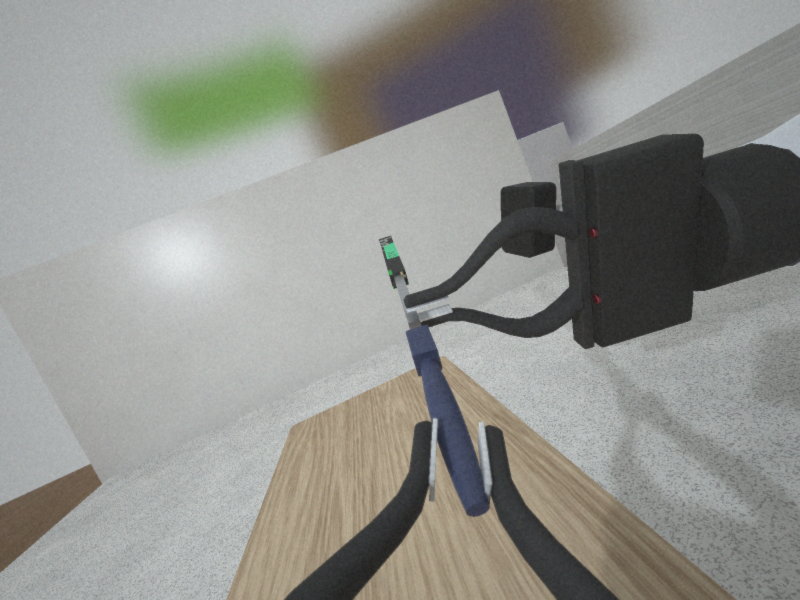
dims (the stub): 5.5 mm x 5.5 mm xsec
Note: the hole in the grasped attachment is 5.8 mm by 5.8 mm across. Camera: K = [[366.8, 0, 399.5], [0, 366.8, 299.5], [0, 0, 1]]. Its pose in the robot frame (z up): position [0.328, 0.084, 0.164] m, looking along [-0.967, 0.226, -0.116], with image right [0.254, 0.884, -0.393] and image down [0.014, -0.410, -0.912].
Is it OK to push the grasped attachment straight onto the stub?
Yes. It's lined up and straight, so slide it straight on.

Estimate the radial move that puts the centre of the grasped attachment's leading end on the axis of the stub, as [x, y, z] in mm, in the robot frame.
[0.0, 0.0, -0.1]

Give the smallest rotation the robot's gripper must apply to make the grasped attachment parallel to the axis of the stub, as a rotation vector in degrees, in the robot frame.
[0, 0, 0]

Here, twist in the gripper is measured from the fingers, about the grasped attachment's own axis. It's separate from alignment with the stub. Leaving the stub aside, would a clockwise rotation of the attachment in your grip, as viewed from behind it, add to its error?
No

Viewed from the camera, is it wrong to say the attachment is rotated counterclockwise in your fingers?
No
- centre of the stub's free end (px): (415, 326)
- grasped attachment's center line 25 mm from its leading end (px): (430, 369)
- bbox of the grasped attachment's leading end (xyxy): [404, 324, 432, 349]
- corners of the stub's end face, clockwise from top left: (408, 323), (419, 320), (422, 330), (411, 333)
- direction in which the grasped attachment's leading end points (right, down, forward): [-0.12, -0.39, 0.91]
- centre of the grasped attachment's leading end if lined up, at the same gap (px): (418, 337)
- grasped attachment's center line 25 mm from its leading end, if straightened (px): (430, 369)
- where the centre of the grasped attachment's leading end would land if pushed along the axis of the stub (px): (415, 326)
